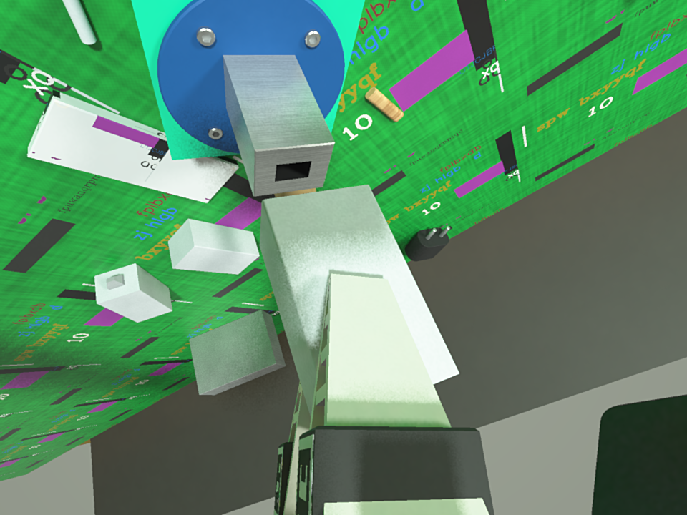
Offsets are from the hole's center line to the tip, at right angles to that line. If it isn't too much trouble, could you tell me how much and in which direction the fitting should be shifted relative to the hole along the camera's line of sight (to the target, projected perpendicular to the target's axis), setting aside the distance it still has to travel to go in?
1 mm away from the camera
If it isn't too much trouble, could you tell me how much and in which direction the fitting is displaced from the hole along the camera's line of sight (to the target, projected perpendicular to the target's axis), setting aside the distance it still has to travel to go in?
1 mm toward the camera
